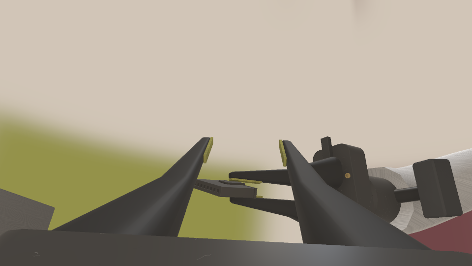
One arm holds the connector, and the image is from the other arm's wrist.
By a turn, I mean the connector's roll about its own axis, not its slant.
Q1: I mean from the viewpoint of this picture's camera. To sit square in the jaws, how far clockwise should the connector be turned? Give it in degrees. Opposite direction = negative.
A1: -19

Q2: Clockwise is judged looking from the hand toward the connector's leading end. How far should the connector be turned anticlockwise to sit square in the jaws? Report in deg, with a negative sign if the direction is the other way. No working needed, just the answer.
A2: -19

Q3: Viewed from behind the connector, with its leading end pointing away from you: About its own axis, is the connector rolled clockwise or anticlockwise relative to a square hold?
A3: anticlockwise
